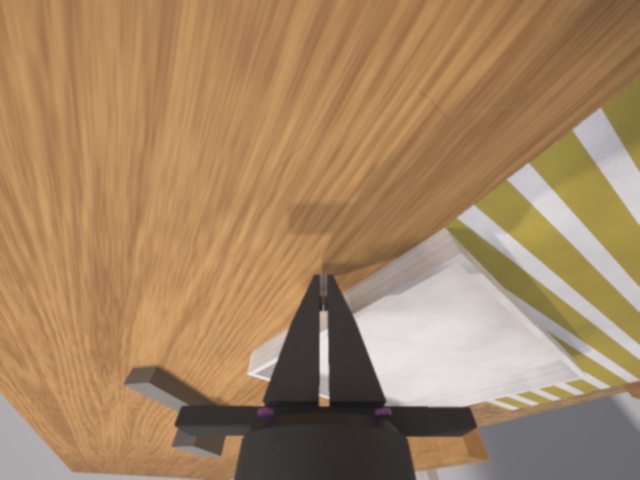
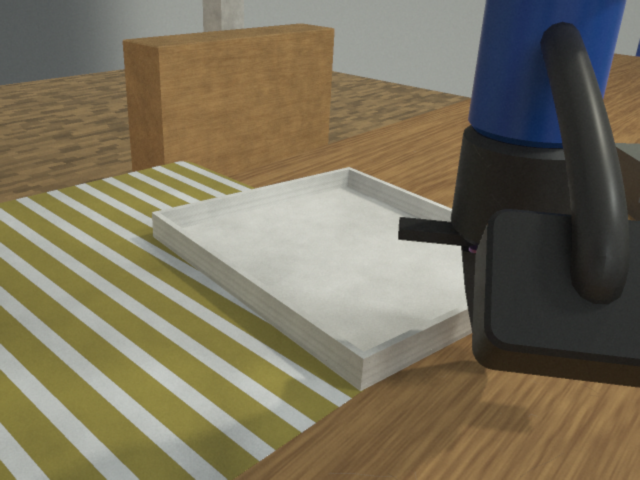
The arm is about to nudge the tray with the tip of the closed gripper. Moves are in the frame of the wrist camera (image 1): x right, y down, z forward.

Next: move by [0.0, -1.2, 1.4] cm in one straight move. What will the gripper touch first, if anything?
The table

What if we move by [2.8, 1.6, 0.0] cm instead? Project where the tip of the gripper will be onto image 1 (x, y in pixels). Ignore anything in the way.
[374, 311]

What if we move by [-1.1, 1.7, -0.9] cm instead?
[303, 317]

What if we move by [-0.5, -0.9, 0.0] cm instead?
[315, 266]
